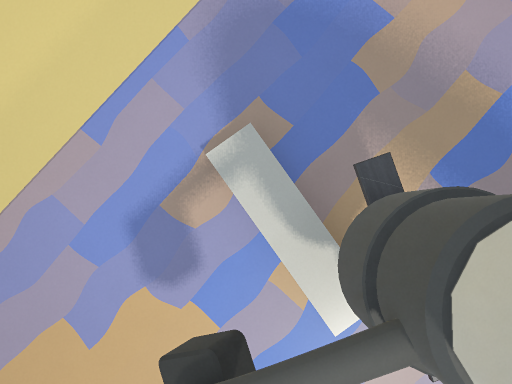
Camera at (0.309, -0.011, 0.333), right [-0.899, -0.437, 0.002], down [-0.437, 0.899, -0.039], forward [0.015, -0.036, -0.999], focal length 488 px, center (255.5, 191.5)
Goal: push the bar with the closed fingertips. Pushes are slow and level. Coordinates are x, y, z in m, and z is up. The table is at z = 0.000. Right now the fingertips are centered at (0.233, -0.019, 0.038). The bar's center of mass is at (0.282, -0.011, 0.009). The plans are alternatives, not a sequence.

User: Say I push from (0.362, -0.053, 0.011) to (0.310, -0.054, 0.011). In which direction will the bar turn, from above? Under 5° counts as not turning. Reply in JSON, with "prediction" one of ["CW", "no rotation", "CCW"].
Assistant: {"prediction": "CW"}

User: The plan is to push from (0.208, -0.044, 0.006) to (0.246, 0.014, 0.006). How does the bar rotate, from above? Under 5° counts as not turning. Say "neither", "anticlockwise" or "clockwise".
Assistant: clockwise

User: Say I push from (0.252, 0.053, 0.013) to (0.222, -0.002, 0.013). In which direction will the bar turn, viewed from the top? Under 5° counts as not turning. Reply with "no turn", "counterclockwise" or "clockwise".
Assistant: counterclockwise

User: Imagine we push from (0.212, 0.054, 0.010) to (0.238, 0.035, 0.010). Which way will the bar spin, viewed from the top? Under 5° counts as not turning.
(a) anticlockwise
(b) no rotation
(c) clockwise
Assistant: b

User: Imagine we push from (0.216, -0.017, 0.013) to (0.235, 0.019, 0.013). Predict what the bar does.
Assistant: It slides, and turns clockwise by about 15° (seen from above).

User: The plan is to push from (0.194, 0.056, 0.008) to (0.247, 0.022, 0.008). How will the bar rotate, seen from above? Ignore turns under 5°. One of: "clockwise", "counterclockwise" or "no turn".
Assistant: no turn

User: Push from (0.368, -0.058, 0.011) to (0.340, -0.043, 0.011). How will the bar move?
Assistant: It slides along with almost no turn.

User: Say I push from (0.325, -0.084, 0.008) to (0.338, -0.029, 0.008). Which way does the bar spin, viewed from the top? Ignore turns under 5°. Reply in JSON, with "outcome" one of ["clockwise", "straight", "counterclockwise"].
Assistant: {"outcome": "counterclockwise"}

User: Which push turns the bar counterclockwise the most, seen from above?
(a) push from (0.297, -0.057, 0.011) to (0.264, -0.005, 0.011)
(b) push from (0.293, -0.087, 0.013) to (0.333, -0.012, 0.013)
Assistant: (b)

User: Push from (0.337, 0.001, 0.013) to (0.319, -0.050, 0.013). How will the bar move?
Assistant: It slides, and turns clockwise by about 25° (seen from above).

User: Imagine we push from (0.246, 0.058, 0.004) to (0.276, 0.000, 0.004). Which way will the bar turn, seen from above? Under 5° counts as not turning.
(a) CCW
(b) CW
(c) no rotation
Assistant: a
